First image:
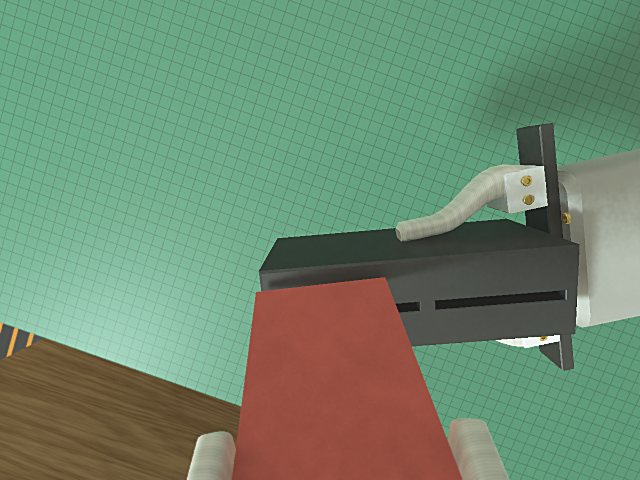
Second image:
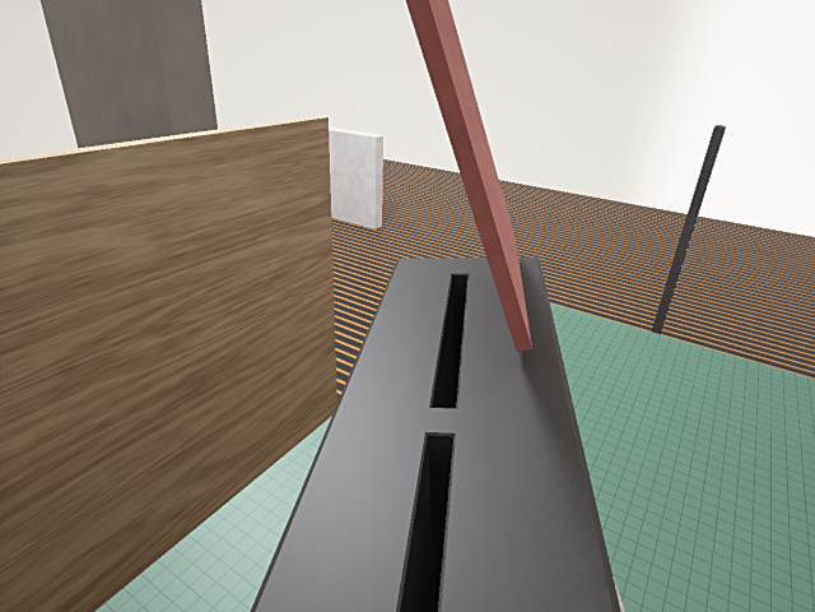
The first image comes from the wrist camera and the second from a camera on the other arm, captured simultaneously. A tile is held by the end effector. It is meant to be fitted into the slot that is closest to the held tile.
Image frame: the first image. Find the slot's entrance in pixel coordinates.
[356, 311]
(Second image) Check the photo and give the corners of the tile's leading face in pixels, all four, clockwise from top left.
[504, 239], [515, 236], [532, 349], [516, 353]
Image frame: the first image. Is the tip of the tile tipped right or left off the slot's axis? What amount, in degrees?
3° left
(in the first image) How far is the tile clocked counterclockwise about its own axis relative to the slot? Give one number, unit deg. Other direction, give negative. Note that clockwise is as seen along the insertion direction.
1
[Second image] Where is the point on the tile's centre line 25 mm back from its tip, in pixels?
[481, 169]
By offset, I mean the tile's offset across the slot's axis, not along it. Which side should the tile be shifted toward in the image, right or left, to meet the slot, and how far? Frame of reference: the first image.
Right, 12.3 mm
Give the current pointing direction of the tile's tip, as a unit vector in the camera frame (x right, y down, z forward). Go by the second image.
[0.34, 0.83, 0.44]
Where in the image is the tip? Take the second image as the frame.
[515, 283]
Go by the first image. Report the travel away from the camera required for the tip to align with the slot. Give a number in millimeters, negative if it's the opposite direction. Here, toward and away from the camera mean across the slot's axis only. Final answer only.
12.2
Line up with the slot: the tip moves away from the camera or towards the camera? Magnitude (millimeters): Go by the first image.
12.2 mm away
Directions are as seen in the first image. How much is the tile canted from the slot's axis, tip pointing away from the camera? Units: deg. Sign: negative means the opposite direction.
-16
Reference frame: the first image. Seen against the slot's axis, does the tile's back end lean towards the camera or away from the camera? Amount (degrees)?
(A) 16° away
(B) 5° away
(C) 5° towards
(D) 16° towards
A
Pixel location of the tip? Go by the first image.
[320, 287]
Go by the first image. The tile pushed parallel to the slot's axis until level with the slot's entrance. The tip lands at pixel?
[321, 284]
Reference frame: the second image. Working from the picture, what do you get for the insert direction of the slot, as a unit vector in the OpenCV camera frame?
[0.06, 0.89, 0.45]
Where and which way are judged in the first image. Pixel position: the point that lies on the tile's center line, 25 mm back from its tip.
[326, 332]
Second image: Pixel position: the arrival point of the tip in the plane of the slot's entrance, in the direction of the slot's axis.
[515, 297]
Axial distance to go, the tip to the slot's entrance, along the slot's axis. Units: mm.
3.1 mm
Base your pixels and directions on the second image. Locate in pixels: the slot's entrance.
[453, 325]
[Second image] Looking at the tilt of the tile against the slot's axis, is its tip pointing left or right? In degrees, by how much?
16° right
